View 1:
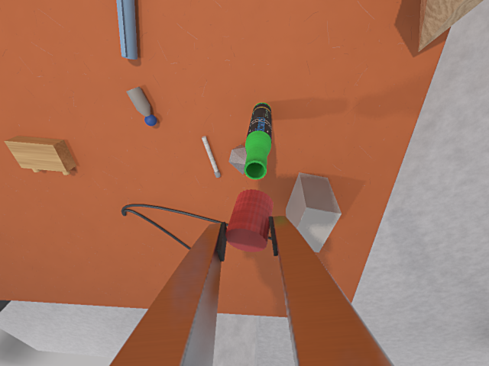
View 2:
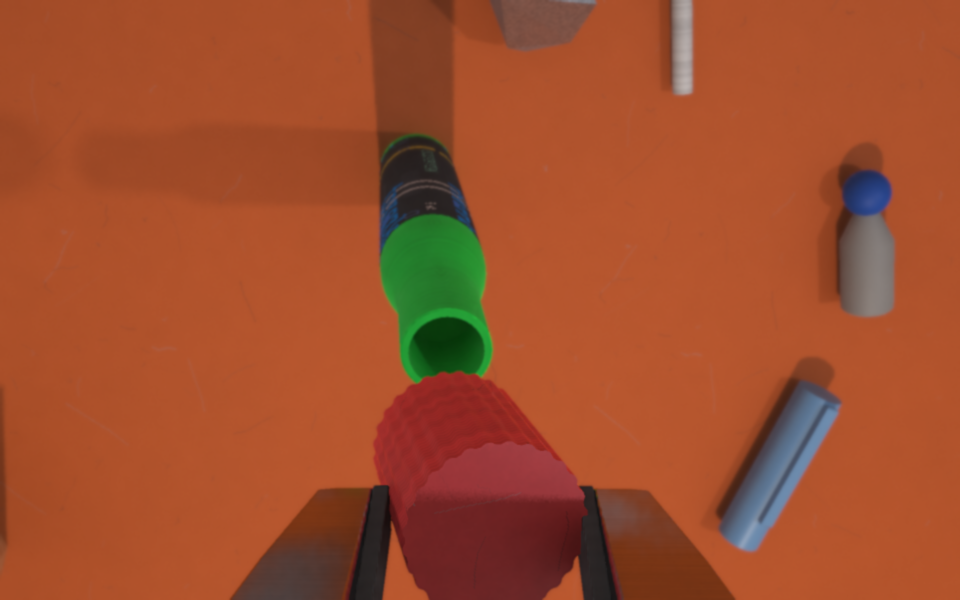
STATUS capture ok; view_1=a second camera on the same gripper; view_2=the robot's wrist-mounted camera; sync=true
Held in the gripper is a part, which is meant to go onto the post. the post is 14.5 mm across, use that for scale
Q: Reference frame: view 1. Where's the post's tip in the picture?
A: [255, 170]
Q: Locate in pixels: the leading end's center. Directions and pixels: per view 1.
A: [254, 202]
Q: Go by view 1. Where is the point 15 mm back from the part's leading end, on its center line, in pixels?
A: [249, 225]
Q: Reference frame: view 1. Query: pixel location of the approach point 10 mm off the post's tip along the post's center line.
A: [254, 179]
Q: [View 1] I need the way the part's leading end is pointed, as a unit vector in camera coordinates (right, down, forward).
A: [0.21, -0.67, 0.72]
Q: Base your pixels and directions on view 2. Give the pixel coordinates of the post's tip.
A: [446, 352]
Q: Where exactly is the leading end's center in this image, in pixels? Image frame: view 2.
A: [450, 445]
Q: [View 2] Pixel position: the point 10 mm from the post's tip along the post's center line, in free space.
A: [451, 380]
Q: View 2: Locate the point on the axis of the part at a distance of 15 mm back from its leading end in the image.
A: [478, 497]
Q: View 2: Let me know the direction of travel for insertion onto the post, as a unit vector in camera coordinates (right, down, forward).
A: [-0.10, -0.36, 0.93]
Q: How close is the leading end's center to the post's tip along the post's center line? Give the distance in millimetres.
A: 30 mm
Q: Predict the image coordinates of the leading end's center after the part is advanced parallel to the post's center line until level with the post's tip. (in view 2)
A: [436, 347]
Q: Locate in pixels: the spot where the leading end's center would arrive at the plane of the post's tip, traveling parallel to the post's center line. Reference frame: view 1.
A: [257, 171]
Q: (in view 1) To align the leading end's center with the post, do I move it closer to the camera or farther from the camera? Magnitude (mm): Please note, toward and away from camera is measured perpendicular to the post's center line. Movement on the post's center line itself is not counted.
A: 1 mm closer
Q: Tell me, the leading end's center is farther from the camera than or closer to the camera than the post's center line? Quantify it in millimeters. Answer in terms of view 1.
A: 1 mm farther
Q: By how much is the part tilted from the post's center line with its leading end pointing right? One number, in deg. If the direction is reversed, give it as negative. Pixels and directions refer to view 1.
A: +6
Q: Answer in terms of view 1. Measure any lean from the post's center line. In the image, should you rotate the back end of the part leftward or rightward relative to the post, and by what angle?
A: Rightward, 6°
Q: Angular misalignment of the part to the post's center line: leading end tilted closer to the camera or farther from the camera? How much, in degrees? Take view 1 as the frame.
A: 9 deg closer
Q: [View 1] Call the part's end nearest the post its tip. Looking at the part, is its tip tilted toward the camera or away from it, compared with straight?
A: toward
